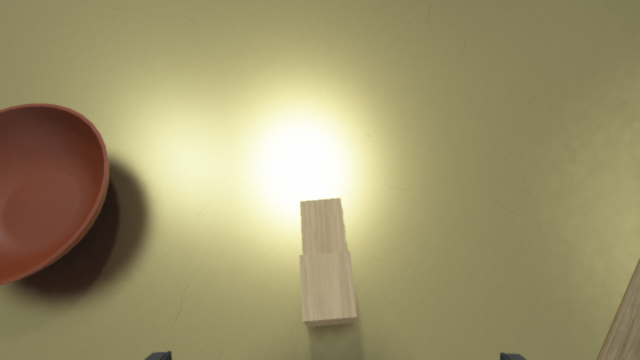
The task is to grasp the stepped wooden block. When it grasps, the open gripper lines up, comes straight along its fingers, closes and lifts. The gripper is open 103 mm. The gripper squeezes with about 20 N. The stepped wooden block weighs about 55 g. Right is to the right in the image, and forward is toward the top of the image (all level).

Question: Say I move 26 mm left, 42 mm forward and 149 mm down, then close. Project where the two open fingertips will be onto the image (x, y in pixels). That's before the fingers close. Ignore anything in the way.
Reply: [225, 291] and [369, 291]

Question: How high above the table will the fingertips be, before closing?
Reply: 22 mm

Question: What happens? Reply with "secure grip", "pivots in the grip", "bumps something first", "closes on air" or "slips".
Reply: secure grip

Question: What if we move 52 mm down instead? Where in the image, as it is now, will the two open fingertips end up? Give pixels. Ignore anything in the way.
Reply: [216, 357] and [452, 358]

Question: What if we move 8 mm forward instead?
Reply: [176, 330] and [494, 330]
